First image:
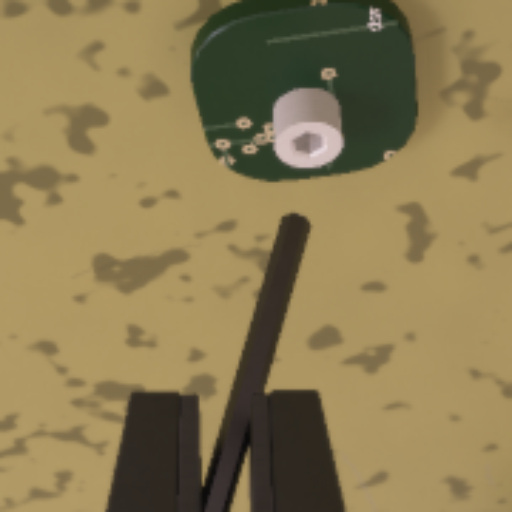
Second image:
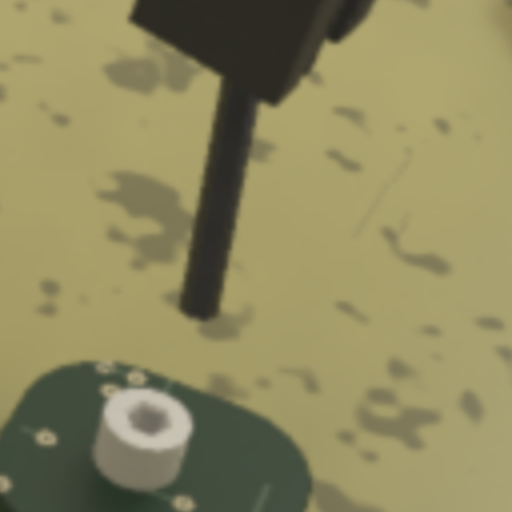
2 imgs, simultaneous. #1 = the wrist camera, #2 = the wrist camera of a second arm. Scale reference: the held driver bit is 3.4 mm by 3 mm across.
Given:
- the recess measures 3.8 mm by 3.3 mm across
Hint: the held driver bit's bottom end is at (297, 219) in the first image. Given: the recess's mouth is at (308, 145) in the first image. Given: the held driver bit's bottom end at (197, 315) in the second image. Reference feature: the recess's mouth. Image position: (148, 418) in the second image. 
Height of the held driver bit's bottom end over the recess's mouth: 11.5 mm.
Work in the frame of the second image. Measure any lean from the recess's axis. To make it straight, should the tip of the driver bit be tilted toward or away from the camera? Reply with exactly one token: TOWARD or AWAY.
AWAY

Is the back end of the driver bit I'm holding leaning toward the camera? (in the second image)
No.

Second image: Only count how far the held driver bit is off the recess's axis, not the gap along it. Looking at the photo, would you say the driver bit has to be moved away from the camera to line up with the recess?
No

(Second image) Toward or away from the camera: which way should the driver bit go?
Toward the camera

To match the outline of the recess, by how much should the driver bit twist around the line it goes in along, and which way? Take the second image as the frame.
Clockwise, 11°.

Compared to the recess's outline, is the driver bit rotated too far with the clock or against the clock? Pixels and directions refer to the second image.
against

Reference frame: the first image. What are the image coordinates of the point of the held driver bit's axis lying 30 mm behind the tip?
(224, 471)

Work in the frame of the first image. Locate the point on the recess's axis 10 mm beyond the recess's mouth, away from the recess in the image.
(314, 214)

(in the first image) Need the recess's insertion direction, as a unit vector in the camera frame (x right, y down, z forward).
[-0.03, -0.88, 0.48]

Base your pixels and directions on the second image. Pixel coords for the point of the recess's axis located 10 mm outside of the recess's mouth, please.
(172, 334)

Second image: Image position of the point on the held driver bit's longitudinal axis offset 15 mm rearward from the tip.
(229, 147)

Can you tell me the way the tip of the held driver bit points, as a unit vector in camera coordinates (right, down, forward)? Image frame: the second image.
[-0.13, 0.92, 0.36]

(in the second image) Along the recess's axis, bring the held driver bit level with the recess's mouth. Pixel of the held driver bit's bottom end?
(169, 412)

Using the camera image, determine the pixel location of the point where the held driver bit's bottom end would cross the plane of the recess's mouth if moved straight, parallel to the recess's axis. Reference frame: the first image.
(291, 139)
